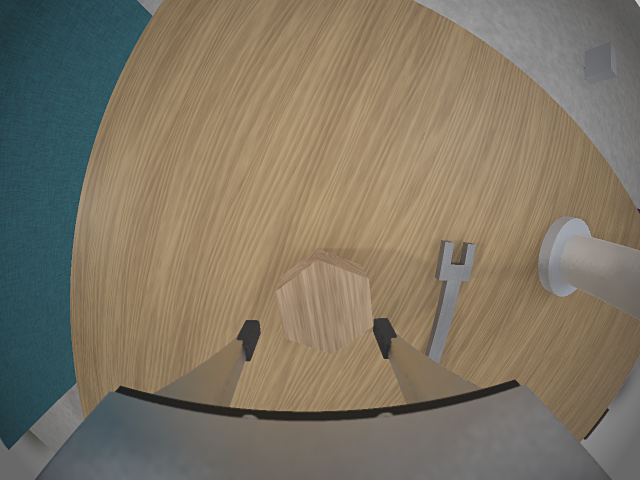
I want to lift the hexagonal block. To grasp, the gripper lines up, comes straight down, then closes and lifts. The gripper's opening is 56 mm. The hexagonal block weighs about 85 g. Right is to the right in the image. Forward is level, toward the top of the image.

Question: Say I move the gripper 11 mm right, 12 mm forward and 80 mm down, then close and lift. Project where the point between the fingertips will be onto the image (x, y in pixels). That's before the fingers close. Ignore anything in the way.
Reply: (330, 261)

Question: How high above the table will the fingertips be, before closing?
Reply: 17 mm

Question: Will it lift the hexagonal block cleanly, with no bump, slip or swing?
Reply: No.
